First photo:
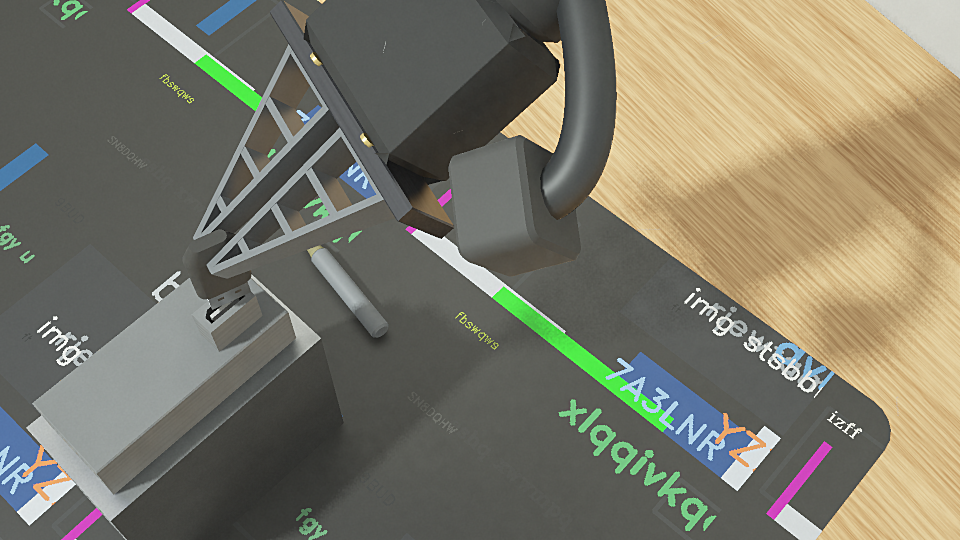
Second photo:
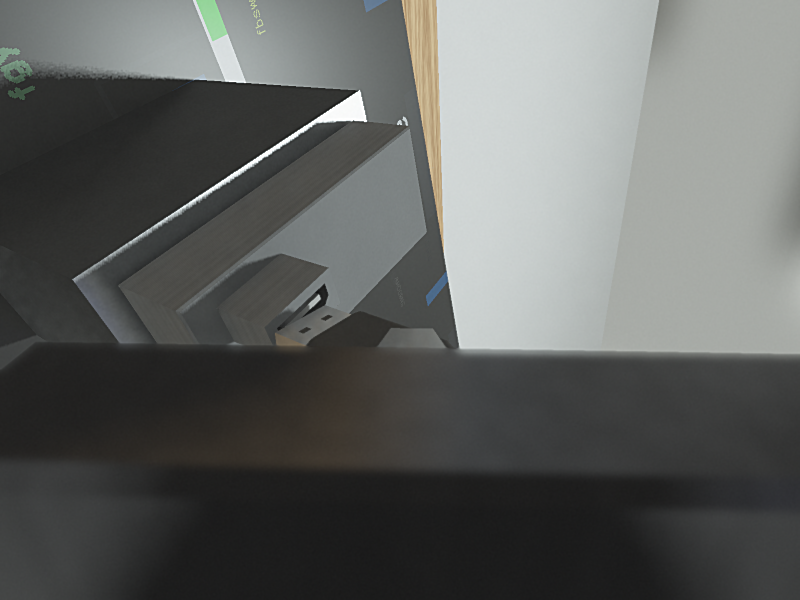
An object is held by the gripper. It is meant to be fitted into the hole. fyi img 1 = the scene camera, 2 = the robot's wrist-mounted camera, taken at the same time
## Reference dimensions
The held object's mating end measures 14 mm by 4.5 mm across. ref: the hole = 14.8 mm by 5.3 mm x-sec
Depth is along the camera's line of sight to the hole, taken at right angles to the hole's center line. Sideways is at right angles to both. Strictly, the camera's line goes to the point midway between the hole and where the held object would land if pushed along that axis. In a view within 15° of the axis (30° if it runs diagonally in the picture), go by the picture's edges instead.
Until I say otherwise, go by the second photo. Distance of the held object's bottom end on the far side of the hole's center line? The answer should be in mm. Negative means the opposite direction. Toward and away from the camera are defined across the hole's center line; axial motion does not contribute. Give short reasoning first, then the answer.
The second photo: tip at (301, 327), hole at (305, 314)
The first photo: tip at (229, 296), hole at (223, 305)
Let g be the gap along the axis, d the offset away from the second photo's camera, and s the offset downward in the second photo
s ≈ 2.8 mm
In the second photo it looks 0.2 mm out along the axis: 0.77 g + 0.64 d - 0.01 s = 0.2
In the first photo it looks 2.8 mm across the axis (right is positive): -0.82 d + 0.57 s = 2.8
Solving: g = 1.5 mm, d = -1.5 mm
Final answer: -1.5
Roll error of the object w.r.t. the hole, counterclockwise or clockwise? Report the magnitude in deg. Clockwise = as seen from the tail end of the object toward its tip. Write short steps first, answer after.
Across its tip, its midline runs from (300, 317) to (302, 337)
Matched to the hole, that would run from (297, 319) to (304, 335)
So it's rolled about 17° clockwise
Final answer: Clockwise, 17 deg
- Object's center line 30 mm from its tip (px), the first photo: (211, 249)
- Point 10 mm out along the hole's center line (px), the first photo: (217, 290)
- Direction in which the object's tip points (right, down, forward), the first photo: [0.00, 0.51, 0.86]
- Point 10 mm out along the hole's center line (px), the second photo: (342, 328)
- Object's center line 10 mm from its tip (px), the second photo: (338, 342)
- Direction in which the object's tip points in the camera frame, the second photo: [-0.82, -0.26, 0.51]
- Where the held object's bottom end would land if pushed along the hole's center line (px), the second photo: (295, 325)
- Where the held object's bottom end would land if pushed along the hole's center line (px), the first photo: (230, 298)
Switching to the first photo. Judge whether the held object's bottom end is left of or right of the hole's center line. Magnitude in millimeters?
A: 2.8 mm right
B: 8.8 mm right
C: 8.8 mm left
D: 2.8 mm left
A
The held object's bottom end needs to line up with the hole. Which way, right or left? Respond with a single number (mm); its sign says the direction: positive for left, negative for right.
2.8
